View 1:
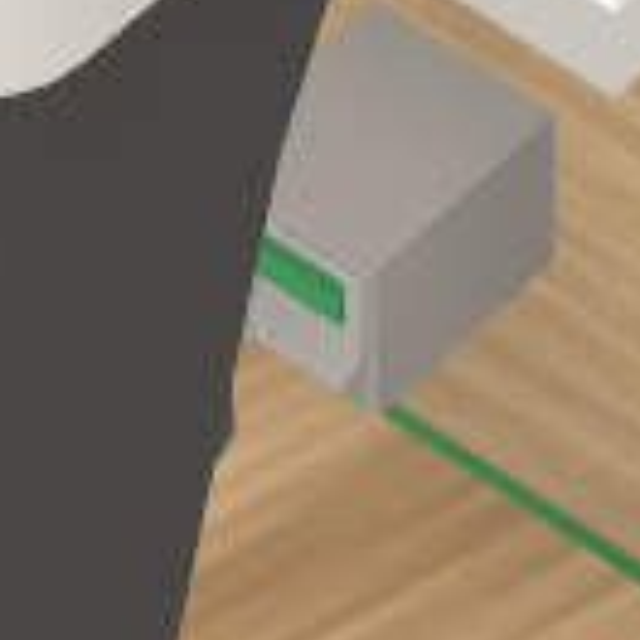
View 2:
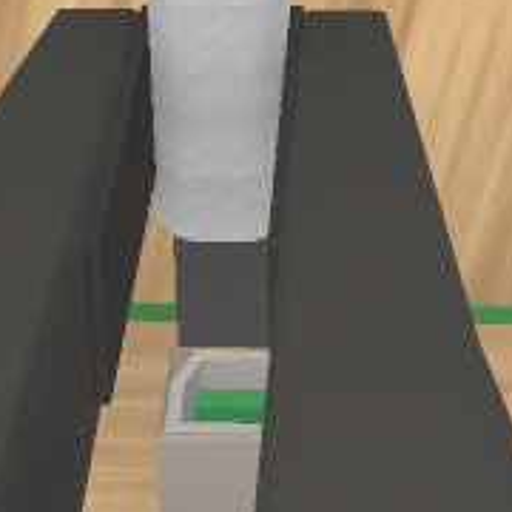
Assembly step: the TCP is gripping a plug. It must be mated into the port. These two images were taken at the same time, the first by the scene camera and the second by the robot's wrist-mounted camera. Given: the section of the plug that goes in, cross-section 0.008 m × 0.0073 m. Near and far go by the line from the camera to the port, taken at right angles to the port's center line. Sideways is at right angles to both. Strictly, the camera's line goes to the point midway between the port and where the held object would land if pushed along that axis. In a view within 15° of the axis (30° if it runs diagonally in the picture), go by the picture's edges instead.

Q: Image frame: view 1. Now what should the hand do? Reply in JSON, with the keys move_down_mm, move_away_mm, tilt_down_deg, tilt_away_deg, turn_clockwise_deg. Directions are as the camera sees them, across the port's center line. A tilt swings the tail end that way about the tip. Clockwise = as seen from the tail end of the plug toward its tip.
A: {"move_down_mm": 0.1, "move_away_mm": 0.1, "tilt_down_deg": 0, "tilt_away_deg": 0, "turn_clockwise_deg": 0}
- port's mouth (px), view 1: (281, 291)
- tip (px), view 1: (177, 382)
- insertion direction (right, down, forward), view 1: [0.67, -0.57, 0.48]
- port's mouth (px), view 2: (232, 391)
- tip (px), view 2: (229, 319)
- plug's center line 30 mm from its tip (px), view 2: (219, 16)
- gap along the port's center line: 7.9 mm
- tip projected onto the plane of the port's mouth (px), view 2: (232, 392)
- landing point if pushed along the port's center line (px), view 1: (281, 290)
